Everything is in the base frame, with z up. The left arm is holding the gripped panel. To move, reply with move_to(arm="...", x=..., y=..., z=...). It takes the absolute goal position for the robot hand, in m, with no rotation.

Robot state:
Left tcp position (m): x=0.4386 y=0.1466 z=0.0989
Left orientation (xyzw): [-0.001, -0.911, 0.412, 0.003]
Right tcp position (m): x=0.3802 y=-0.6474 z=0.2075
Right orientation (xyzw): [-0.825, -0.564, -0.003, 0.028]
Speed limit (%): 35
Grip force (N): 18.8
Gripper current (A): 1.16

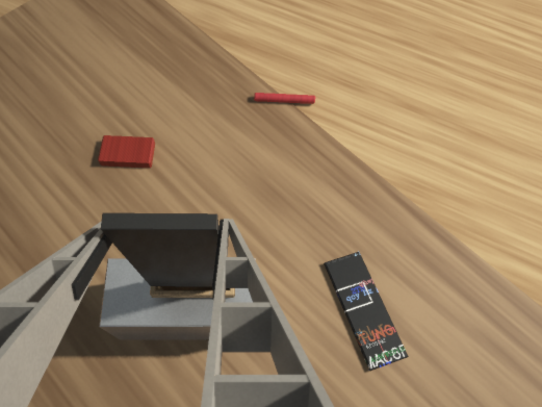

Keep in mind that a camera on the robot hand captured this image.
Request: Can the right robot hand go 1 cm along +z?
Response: move_to(arm="right", x=0.3802, y=-0.6474, z=0.2175)
